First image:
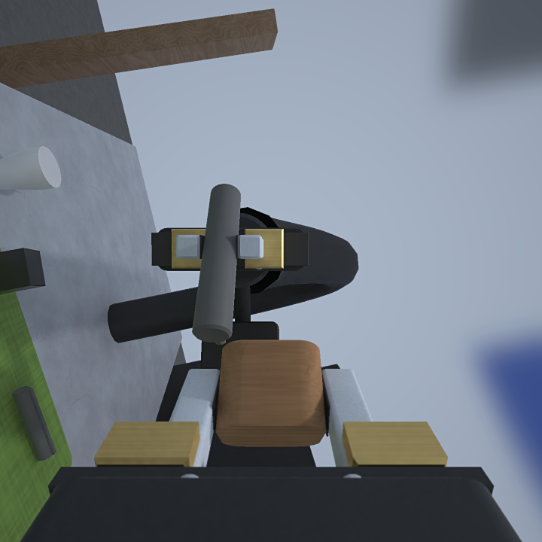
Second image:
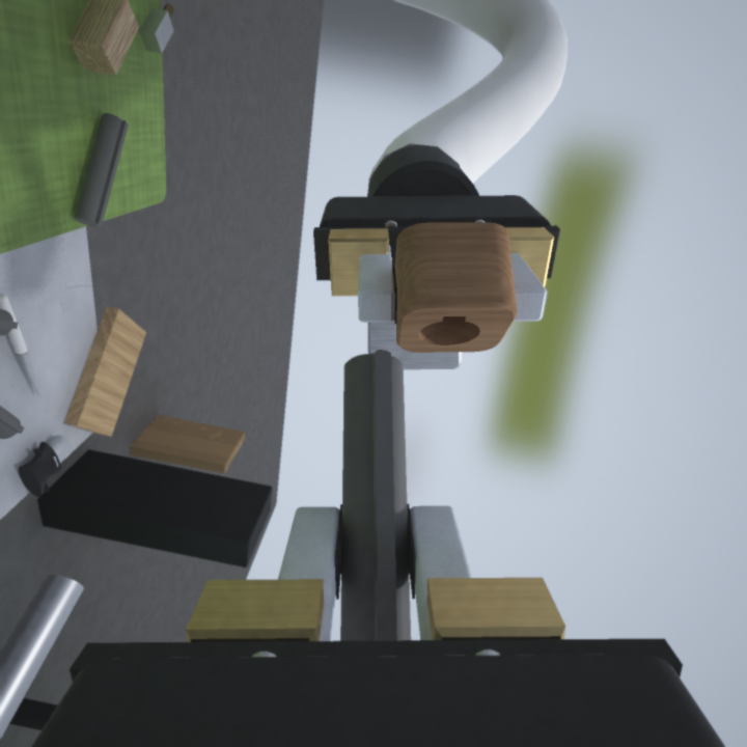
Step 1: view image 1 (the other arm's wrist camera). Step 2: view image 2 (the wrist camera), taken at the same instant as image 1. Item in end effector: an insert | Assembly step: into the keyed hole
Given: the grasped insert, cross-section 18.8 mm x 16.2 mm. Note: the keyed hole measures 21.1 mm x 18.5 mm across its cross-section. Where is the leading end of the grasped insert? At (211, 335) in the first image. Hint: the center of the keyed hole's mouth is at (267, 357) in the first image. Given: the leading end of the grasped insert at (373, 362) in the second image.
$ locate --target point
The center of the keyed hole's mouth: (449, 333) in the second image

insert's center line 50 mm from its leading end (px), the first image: (221, 240)
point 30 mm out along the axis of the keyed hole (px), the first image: (268, 287)
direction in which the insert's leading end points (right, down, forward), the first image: [0.00, 0.82, -0.57]
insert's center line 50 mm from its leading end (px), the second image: (375, 556)
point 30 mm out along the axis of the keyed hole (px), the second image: (455, 430)
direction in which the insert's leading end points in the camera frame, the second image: [-0.01, -0.94, 0.33]
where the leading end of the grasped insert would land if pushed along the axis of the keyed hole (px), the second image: (373, 318)
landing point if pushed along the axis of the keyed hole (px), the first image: (208, 367)

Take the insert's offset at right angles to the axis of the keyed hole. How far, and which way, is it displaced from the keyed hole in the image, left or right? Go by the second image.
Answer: 22 mm left

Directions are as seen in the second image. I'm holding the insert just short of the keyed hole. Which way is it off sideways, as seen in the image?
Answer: Left.

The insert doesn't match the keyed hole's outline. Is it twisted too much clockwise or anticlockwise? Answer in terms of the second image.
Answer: clockwise

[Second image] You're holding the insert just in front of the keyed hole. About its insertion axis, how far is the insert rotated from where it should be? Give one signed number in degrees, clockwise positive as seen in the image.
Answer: +13°

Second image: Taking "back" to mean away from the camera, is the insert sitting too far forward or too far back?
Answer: too far forward

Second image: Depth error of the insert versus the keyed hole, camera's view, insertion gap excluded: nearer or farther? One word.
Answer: nearer

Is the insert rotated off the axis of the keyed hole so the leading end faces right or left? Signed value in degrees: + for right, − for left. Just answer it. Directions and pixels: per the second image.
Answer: 0

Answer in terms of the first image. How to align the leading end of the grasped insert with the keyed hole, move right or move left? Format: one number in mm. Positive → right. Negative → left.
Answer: 22

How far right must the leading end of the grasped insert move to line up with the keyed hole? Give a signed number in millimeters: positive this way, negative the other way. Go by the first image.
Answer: 22
